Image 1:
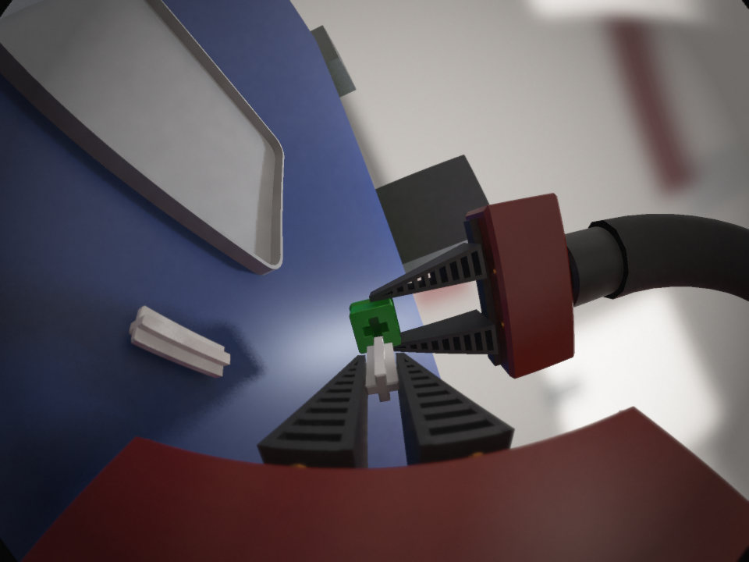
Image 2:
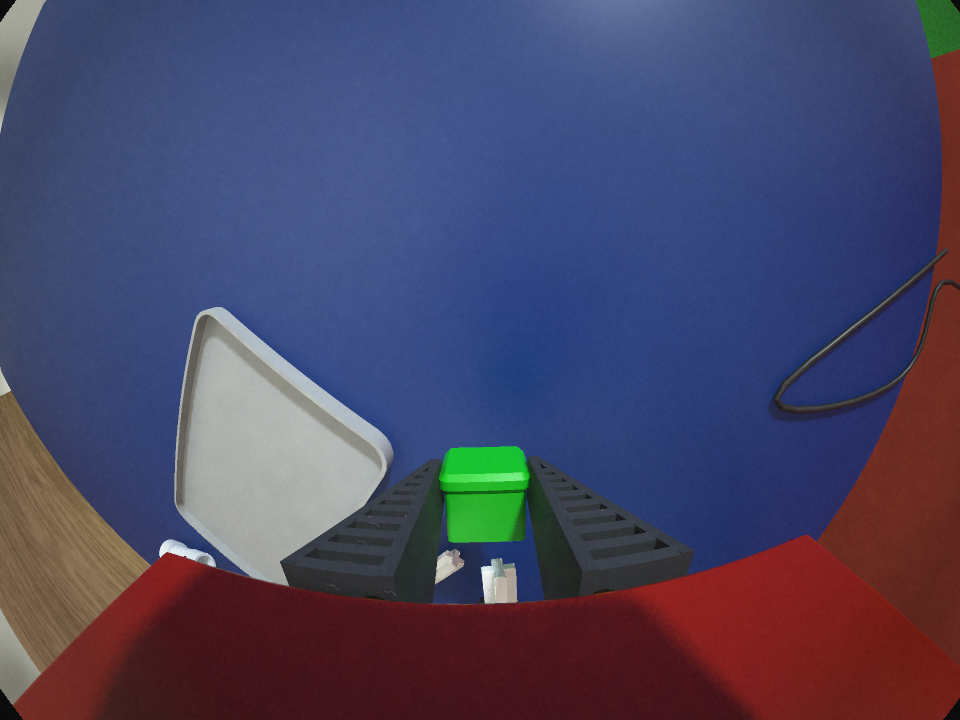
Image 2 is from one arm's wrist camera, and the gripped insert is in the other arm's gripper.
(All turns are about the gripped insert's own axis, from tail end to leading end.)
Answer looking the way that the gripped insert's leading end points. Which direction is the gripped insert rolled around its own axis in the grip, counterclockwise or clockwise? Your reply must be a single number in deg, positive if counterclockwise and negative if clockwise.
6

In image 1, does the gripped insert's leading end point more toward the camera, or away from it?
away

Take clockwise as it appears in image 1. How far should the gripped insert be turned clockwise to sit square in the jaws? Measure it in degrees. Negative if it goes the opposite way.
6

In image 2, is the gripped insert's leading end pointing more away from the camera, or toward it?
toward
